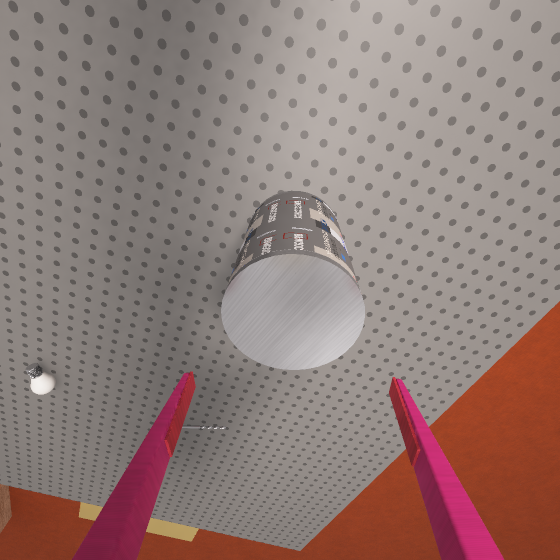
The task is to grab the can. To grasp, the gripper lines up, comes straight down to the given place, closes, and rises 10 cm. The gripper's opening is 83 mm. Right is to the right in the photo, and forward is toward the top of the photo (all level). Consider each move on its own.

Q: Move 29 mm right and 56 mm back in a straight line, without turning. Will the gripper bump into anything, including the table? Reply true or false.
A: false

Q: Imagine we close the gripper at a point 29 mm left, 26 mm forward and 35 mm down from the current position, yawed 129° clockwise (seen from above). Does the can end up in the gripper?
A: No

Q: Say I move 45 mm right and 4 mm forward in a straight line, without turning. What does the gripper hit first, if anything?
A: Nothing
